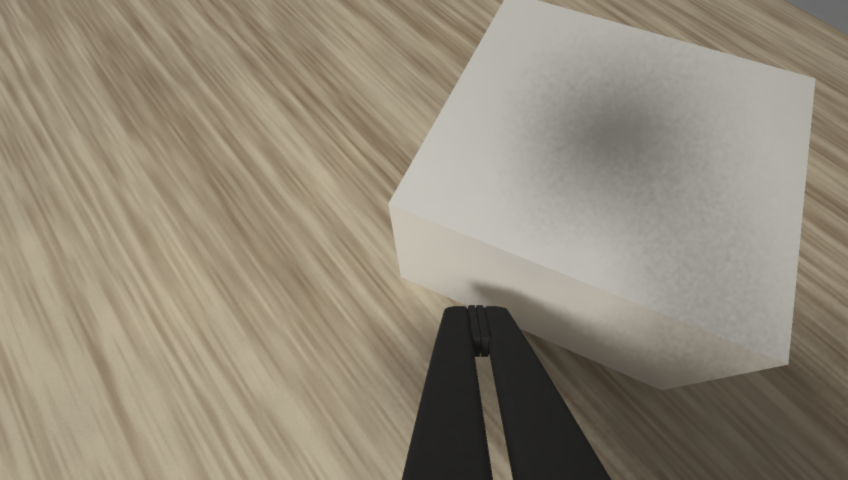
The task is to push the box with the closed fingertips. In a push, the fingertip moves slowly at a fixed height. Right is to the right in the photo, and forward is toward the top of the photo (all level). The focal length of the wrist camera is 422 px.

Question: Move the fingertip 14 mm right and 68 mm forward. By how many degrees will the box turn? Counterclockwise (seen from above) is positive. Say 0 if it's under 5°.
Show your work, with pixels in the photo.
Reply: The push goes from (475, 313) to (503, 130).
In the photo, it goes mostly up.
The center of mass is at (584, 189). Projected to the push's height, it's at (600, 163).
The push's line passes left of the center of mass.
Pushing up, left of the center of mass, turns it clockwise.
Answer: -30
